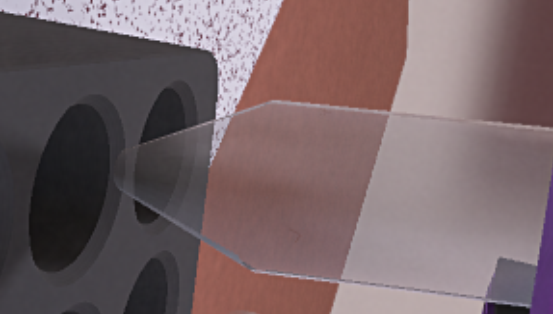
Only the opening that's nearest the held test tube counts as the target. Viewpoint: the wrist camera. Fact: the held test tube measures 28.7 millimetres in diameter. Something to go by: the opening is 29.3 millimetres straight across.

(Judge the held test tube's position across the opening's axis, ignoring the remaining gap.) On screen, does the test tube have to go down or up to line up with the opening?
Down
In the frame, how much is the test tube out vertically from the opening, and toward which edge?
4.7 mm, toward the top edge
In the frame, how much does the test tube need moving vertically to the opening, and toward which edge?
4.7 mm, toward the bottom edge
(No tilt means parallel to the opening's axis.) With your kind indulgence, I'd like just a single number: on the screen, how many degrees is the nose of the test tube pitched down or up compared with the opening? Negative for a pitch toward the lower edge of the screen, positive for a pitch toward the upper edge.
-3°
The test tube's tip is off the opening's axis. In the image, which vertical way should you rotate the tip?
Up
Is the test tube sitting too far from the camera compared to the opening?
No
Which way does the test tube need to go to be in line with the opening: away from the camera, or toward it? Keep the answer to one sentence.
It needs to go away from the camera.
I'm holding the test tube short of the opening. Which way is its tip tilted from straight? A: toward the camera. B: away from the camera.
B
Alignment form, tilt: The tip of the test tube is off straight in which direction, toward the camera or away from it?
The tip is off straight by 10° away from the camera.
